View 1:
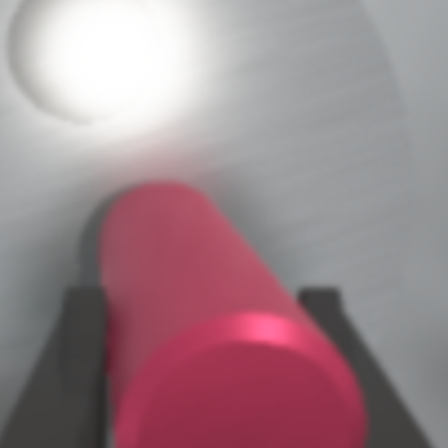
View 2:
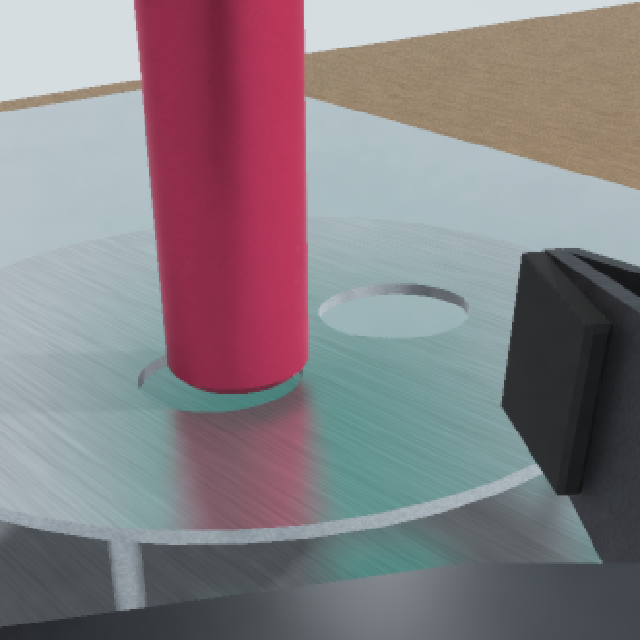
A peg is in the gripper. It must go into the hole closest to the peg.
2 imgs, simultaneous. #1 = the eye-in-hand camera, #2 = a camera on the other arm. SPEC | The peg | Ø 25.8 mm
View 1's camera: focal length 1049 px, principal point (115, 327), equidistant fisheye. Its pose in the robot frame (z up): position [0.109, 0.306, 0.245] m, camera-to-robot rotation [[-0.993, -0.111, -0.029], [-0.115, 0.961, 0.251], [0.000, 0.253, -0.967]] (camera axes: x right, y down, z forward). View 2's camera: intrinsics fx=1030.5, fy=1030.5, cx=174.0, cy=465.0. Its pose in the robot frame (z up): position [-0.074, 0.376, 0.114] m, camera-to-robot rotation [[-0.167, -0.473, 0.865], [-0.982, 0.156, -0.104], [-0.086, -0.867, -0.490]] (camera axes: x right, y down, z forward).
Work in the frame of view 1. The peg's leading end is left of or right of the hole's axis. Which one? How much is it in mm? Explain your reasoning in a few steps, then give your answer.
Tip at (163, 243), hole at (151, 256)
Gap along the axis ≈ 2.0 mm
Pushed straight in, it lands at (162, 241)
Its miss has a component of 10.7 px right
Scale that way ≈ 4.9 px/mm
Offset = 10.7 / 4.9 = 2.2 mm
Final answer: 2.2 mm right
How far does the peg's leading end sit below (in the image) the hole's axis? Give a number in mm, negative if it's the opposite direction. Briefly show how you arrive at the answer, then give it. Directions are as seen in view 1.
Tip at (163, 243), hole at (151, 256)
Gap along the axis ≈ 2.0 mm
Pushed straight in, it lands at (162, 241)
Its miss has a component of 14.8 px up in the image
Scale that way ≈ 4.87 px/mm
Offset = 14.8 / 4.87 = 3.0 mm
Final answer: -3.0
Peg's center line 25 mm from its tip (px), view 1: (173, 268)
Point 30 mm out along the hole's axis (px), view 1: (157, 288)
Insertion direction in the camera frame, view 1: [0.00, -0.25, 0.97]
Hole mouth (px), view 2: (219, 375)
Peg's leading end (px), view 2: (238, 366)
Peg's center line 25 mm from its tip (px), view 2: (231, 233)
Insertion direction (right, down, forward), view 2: [0.09, 0.87, 0.49]
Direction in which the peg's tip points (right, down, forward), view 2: [0.08, 0.85, 0.52]
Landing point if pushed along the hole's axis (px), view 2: (238, 376)
